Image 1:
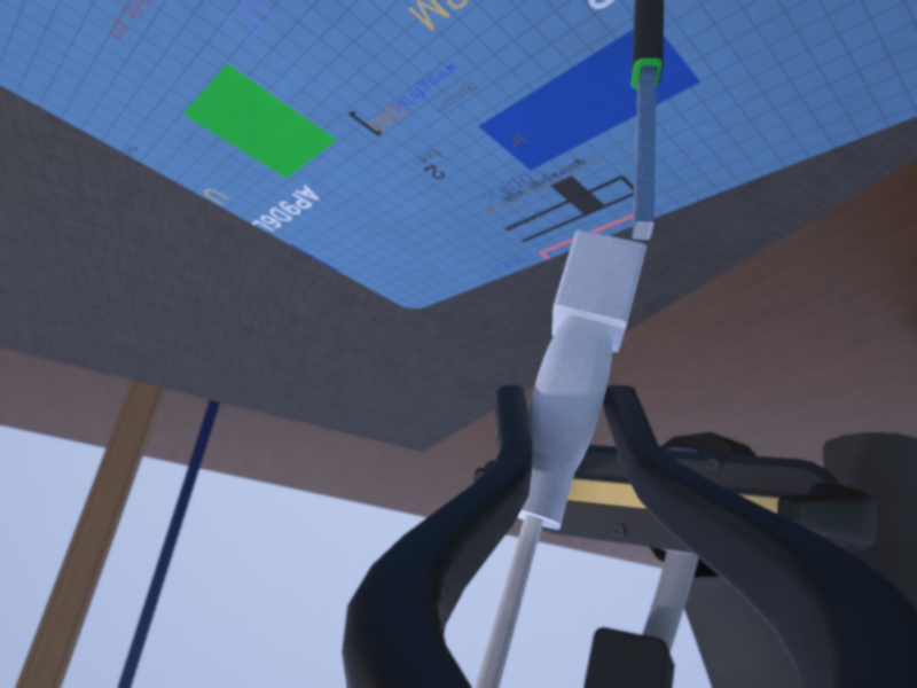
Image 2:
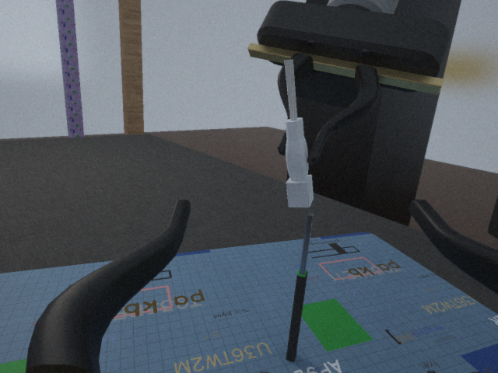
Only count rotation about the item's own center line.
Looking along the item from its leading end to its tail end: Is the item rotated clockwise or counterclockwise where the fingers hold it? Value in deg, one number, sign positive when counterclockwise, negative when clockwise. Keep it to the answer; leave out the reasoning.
-7

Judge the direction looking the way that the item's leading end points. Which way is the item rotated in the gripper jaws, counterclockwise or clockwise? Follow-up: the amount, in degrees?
7 degrees counterclockwise
